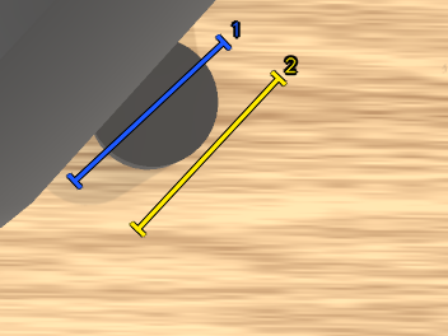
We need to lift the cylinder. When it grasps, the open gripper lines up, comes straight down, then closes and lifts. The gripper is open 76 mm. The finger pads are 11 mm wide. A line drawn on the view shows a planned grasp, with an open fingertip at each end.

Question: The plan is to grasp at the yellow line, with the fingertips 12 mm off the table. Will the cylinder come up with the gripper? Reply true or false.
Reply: false
